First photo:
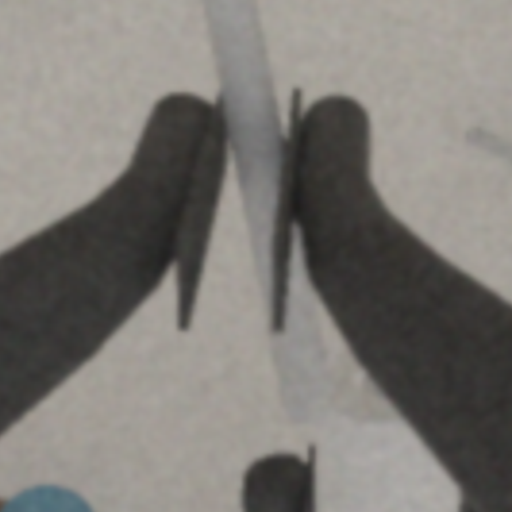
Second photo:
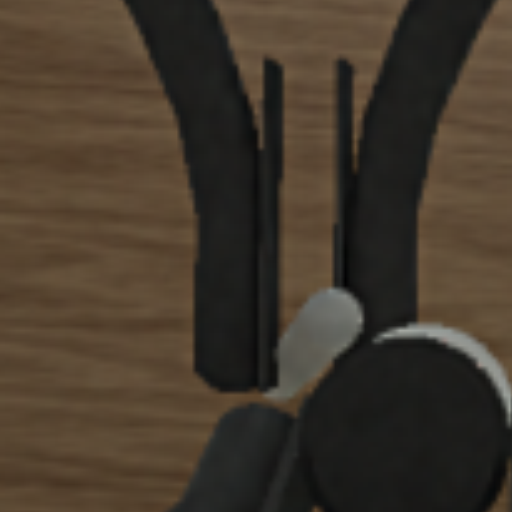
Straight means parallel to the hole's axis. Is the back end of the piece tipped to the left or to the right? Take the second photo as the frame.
left
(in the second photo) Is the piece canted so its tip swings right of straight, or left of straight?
Right
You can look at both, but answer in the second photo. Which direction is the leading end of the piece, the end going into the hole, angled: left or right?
right
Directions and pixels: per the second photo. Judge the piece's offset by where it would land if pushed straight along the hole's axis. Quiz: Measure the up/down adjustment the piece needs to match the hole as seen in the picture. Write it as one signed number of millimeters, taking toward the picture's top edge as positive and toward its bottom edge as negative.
-8.8 mm
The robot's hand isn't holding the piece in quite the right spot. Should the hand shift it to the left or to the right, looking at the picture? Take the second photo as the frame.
It should shift it to the right.
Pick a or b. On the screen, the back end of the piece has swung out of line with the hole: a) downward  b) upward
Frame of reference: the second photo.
a
